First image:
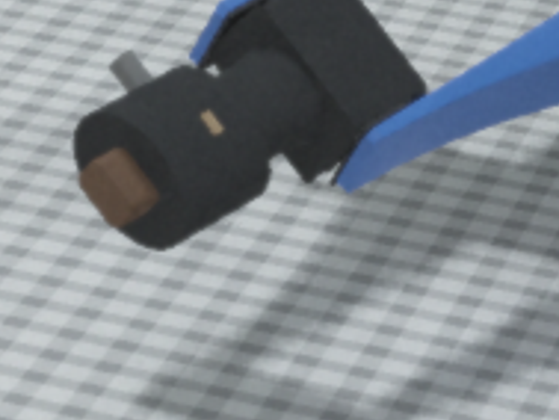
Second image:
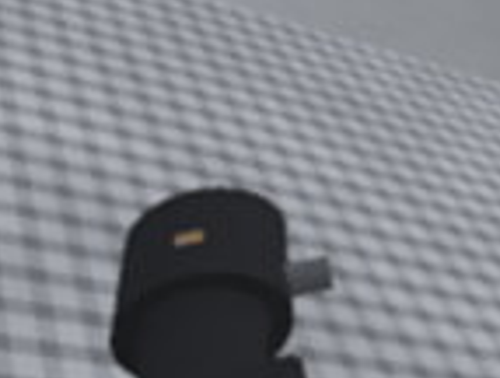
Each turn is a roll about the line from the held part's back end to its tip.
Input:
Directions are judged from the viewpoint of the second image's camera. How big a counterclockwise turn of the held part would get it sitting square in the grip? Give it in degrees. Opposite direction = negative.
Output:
-14
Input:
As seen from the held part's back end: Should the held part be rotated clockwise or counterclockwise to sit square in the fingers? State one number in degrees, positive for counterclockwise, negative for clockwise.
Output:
-14
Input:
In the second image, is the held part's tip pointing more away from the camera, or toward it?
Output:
away
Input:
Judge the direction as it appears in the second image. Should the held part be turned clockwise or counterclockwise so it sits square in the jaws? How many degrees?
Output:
14° clockwise
